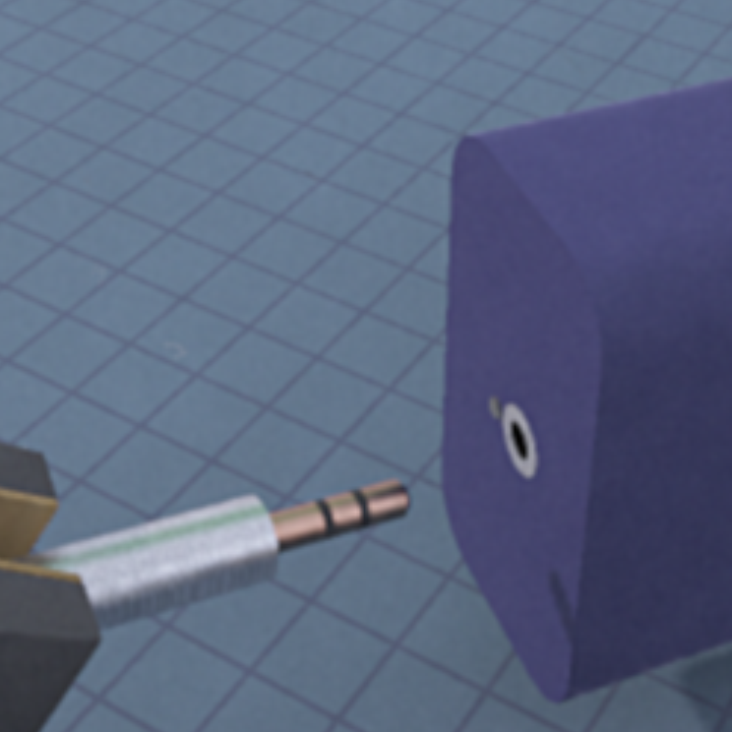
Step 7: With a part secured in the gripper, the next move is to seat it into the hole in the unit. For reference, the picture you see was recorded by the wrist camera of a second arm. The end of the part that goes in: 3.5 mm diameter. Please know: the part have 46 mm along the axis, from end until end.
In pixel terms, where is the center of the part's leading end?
[403, 496]
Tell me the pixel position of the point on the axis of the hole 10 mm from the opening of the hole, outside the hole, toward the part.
[417, 470]
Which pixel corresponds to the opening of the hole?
[519, 440]
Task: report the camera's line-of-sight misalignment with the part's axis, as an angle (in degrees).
65
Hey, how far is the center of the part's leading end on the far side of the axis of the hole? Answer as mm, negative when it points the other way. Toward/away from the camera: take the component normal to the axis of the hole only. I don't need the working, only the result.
2.2
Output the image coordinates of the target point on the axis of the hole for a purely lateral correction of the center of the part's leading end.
[403, 474]
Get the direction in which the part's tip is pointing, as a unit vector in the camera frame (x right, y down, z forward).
[0.87, -0.14, 0.48]
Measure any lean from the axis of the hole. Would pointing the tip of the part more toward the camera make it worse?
No
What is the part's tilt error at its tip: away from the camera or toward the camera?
The tip is off by 9° away from the camera.
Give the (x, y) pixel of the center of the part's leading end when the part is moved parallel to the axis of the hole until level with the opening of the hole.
[517, 462]
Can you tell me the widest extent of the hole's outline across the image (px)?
42
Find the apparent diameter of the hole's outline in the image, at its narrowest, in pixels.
14
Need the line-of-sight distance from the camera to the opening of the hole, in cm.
15.1 cm
